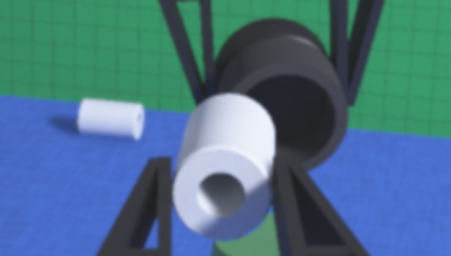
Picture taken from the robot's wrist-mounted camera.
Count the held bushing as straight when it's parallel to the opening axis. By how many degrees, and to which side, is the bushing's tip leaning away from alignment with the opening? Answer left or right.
5.7 degrees, right
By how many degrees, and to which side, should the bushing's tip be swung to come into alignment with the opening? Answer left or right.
5.7 degrees, left
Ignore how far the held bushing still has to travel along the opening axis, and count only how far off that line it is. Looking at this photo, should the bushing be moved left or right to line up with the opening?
It should be moved right.
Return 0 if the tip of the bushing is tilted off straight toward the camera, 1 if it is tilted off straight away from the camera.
1
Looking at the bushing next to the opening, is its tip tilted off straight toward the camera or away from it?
Its tip is tilted off away from the camera.
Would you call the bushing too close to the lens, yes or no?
Yes
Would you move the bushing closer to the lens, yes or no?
No
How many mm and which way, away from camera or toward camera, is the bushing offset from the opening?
3.4 mm toward the camera.
